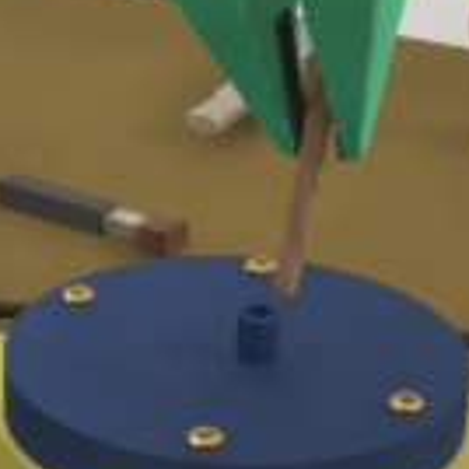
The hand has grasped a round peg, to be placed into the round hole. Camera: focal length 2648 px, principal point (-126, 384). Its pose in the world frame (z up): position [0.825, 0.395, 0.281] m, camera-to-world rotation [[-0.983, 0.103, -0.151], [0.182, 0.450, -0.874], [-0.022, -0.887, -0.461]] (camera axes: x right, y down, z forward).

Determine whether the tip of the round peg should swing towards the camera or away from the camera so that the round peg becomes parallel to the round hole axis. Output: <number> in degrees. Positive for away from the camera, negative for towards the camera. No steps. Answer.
-3.2
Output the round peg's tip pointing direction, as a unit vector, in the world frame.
[0.10, -0.10, -0.99]
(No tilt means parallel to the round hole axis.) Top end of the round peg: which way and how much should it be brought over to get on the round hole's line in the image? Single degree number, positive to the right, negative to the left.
-7.4°
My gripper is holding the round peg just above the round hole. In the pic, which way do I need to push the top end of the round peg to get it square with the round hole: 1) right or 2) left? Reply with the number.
2
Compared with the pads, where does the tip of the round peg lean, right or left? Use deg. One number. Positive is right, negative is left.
-13.7
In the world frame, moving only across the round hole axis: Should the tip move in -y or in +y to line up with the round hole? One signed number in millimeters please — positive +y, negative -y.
-11.3
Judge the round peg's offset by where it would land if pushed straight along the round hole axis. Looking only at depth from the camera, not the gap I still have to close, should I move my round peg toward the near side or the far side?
Toward the far side.
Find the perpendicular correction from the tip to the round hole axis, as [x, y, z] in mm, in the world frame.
[0.8, -11.3, 0.0]
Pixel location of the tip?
(283, 292)
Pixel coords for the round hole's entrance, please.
(259, 311)
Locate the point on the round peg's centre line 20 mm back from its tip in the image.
(301, 202)
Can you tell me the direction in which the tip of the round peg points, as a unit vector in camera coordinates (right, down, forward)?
[-0.10, 0.85, 0.52]
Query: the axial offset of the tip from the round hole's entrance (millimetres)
9.5
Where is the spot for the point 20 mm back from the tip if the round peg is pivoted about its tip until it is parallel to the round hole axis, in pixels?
(288, 198)
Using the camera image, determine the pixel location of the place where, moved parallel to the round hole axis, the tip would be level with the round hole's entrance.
(281, 335)
